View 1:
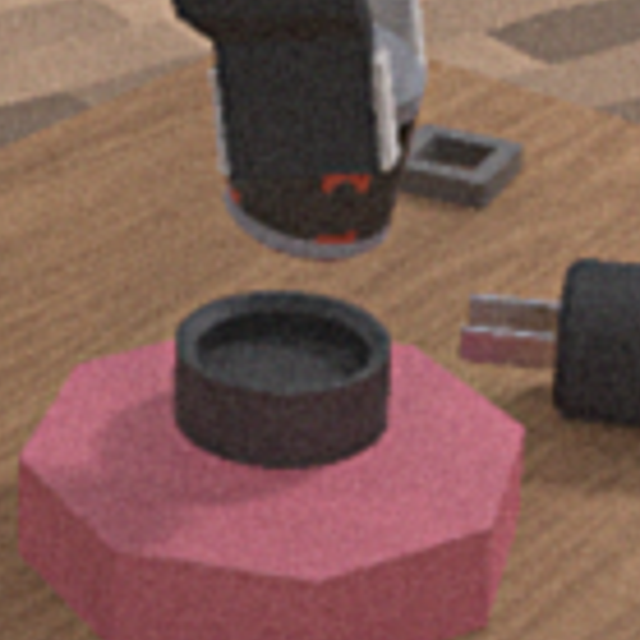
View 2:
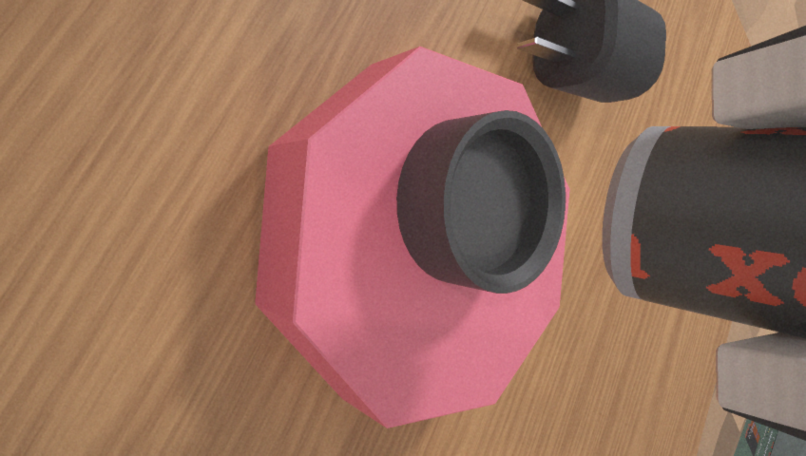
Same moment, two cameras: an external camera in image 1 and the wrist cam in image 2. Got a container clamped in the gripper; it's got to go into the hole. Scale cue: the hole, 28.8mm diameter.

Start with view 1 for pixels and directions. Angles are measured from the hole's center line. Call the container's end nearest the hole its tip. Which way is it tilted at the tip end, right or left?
left

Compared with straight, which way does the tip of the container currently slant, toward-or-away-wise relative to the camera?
Away from the camera

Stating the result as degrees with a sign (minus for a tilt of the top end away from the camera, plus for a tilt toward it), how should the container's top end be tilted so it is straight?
-7°

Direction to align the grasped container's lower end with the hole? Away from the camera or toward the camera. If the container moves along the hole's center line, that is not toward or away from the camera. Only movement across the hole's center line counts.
Away
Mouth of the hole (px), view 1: (283, 339)
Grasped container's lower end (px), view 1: (304, 219)
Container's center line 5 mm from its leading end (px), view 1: (310, 193)
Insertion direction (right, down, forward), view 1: [-0.02, 0.95, 0.31]
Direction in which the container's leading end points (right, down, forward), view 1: [-0.18, 0.89, 0.42]
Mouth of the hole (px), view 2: (511, 203)
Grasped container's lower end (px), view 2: (630, 211)
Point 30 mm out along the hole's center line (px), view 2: (671, 206)
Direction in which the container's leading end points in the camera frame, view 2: [-0.73, -0.15, 0.67]
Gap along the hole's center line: 22 mm
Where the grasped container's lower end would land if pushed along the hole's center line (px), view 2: (521, 207)
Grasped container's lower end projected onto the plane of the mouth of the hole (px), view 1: (300, 344)

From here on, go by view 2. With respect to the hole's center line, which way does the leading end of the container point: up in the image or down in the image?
Up

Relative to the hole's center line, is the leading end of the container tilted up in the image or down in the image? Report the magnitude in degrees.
Up, 5 deg
